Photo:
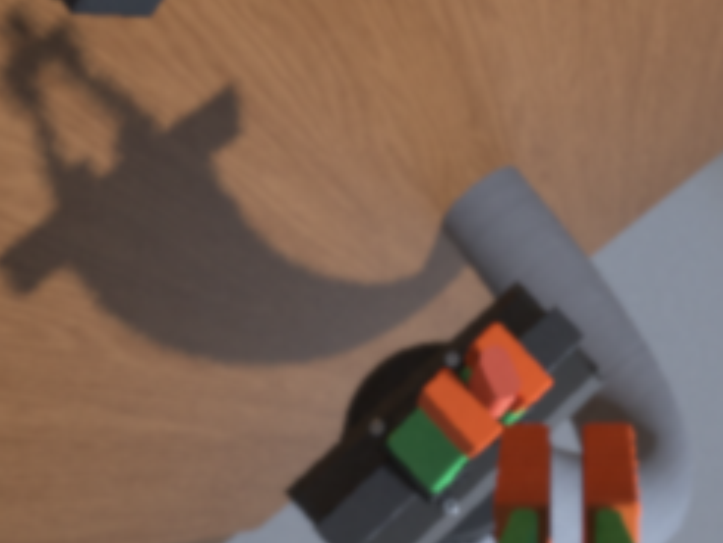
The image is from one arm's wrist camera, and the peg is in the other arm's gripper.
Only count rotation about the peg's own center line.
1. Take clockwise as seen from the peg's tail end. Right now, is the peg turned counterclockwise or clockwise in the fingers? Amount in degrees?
18.6° counterclockwise
